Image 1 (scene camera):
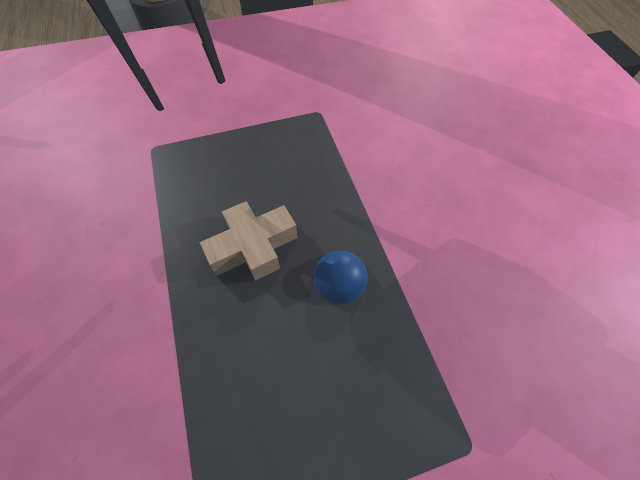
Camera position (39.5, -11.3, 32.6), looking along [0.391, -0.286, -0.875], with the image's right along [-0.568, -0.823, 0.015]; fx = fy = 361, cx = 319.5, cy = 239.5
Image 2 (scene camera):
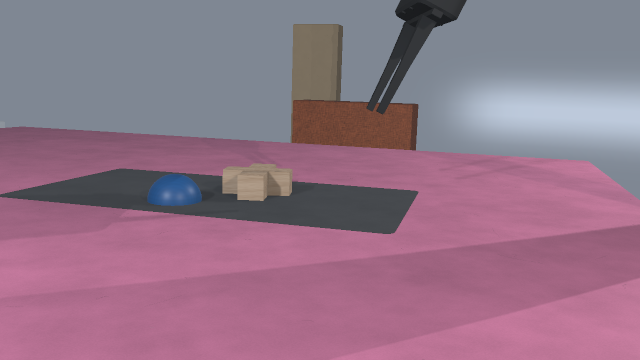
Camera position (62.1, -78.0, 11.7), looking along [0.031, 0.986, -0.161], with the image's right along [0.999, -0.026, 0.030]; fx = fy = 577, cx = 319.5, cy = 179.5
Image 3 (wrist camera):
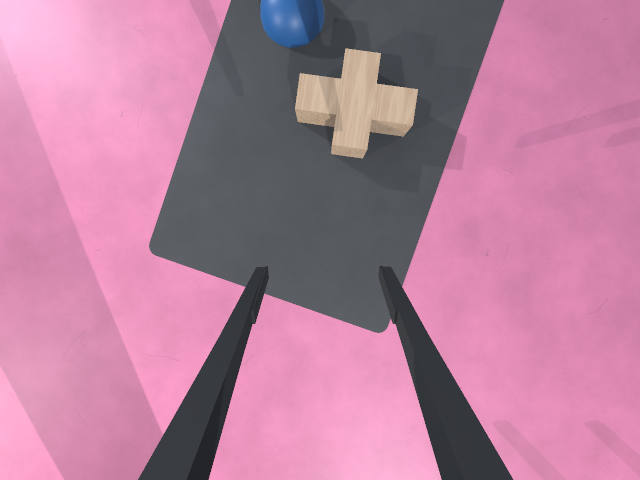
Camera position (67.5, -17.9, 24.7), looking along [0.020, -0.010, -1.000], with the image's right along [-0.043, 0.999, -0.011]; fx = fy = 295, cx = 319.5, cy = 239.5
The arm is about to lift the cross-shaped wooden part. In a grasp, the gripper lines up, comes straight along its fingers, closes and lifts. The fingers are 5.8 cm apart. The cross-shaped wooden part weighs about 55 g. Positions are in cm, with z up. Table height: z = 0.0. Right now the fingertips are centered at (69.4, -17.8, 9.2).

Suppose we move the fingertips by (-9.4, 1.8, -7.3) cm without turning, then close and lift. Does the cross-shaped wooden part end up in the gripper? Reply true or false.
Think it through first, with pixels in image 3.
Open fingertips: (314, 138) and (390, 138)
Their height above the table: 1.9 cm
Way in: clear.
The fingers overlap it by 0.9 cm from their tips.
Width at the pads: 2.7 cm
Once gripped, the pads press on it head-on.
Weight: about 55 g
Center of mass: (354, 106)
The pads can hold that.
Answer: true
